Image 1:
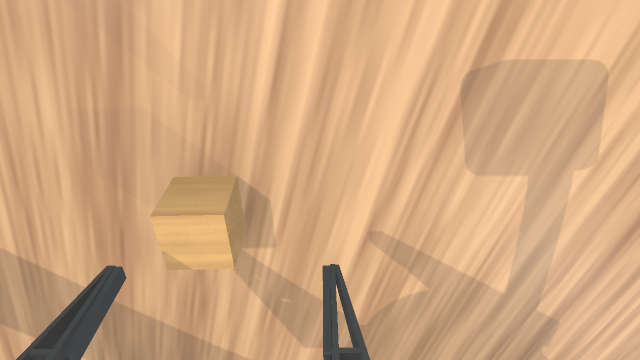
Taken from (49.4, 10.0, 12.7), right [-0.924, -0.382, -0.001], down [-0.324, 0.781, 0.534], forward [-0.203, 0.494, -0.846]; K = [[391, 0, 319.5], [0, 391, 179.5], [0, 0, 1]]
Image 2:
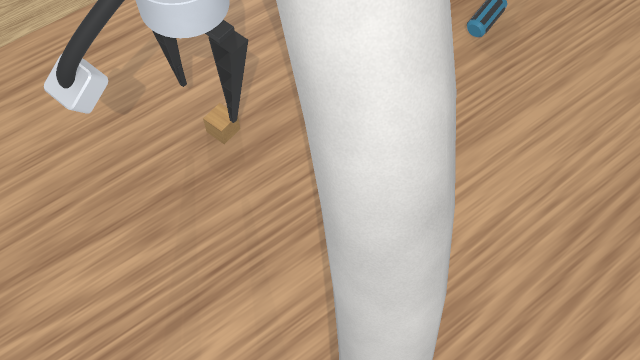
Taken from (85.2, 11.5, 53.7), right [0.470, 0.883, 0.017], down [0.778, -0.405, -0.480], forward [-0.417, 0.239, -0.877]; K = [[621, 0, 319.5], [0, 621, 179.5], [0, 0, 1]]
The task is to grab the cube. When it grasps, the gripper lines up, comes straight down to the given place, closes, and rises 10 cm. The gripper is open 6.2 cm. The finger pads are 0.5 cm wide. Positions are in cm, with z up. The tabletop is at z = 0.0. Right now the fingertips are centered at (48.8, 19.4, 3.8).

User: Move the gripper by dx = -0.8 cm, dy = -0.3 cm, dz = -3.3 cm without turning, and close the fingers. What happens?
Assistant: A finger hits the cube on the way in.

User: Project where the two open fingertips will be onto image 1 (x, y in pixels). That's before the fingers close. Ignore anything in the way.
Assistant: (184, 209) and (345, 208)
